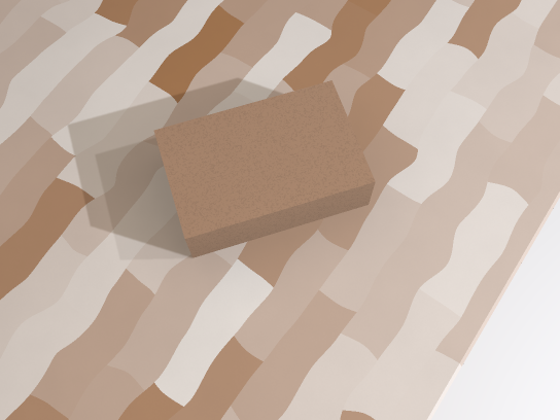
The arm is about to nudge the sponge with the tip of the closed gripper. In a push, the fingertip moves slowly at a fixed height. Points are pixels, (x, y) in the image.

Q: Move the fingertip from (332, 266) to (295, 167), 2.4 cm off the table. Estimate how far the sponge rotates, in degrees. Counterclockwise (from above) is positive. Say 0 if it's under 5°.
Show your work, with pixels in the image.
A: In the image, it goes mostly up.
The center of mass is at (263, 168). Projected to the push's height, it's at (262, 160).
The push's line passes right of the center of mass.
Pushing up, right of the center of mass, turns it counterclockwise.
Answer: 21
